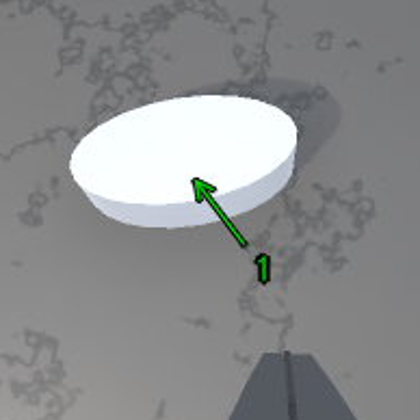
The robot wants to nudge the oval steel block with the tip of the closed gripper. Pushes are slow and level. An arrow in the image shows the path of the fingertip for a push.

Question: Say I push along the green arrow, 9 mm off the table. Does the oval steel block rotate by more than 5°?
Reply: No
